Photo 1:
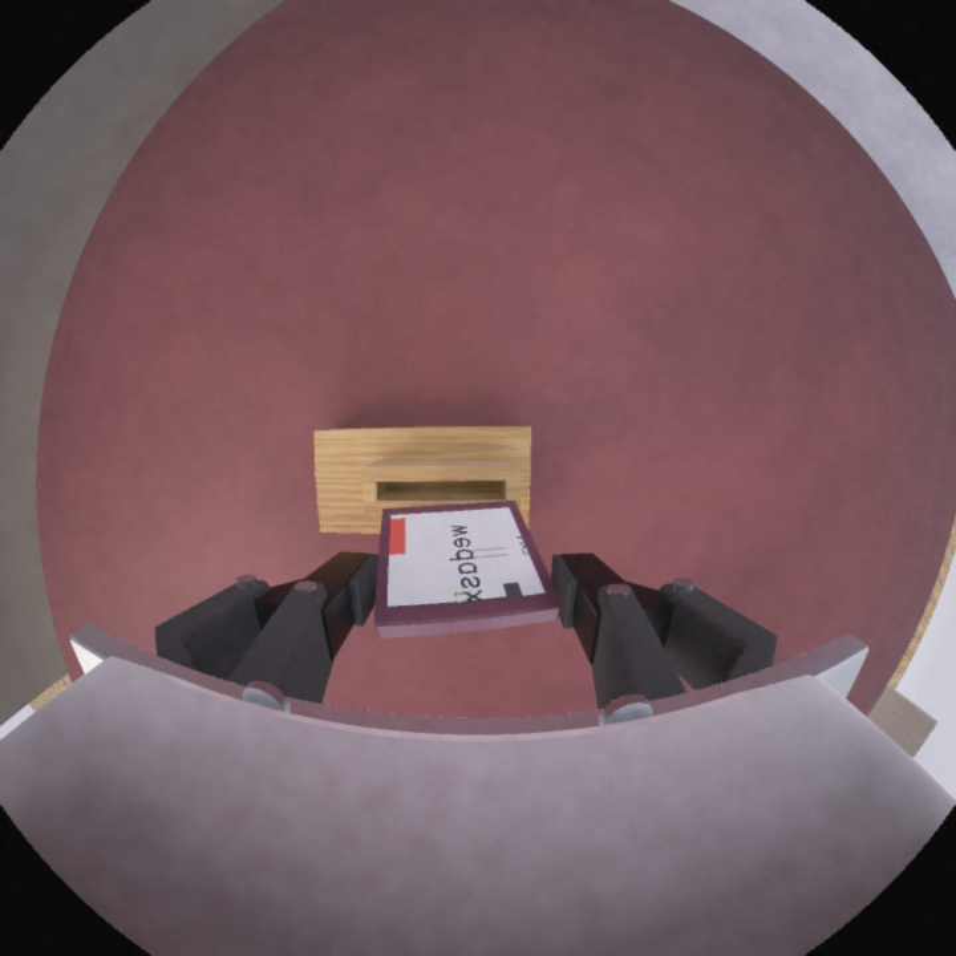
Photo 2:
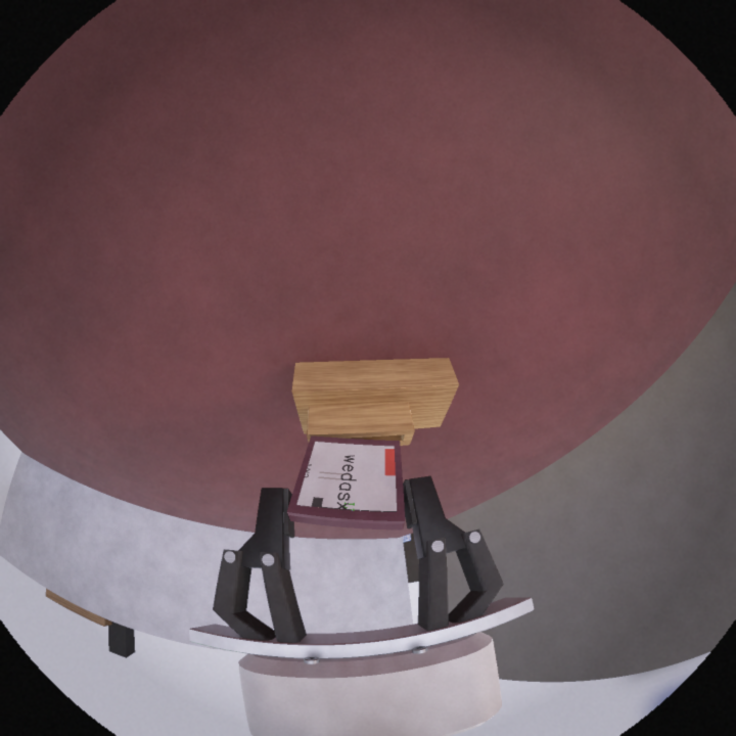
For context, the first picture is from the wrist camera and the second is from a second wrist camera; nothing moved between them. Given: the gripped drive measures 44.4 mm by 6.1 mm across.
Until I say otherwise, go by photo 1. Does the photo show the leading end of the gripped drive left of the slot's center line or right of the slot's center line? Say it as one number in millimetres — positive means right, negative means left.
3.3

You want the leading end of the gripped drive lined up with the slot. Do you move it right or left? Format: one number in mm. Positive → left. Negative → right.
3.3

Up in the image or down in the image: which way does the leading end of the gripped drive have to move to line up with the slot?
Up

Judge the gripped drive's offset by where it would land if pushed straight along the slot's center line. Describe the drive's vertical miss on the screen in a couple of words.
Too far down

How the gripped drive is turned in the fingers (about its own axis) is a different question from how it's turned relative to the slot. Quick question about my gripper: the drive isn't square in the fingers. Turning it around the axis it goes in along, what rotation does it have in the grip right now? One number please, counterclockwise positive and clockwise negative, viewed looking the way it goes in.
-1.8°

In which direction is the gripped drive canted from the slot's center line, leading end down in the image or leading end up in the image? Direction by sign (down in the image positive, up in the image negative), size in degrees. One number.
-20.6

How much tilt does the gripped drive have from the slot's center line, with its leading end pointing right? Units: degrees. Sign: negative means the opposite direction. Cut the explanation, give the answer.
-7.9
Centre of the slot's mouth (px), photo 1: (440, 491)
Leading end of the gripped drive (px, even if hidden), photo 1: (449, 510)
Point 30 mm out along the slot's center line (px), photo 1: (431, 511)
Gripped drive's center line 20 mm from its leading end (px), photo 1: (456, 548)
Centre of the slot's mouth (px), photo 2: (361, 440)
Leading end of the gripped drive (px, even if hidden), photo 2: (355, 442)
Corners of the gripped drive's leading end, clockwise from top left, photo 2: (313, 436), (398, 440), (397, 447), (313, 442)
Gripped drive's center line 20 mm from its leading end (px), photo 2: (351, 471)
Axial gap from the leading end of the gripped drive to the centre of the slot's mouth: 3.9 mm
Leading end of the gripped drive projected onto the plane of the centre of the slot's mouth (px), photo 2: (354, 435)
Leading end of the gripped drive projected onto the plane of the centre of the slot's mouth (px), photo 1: (450, 508)

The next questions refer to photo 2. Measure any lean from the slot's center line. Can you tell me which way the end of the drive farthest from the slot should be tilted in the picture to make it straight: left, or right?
Right
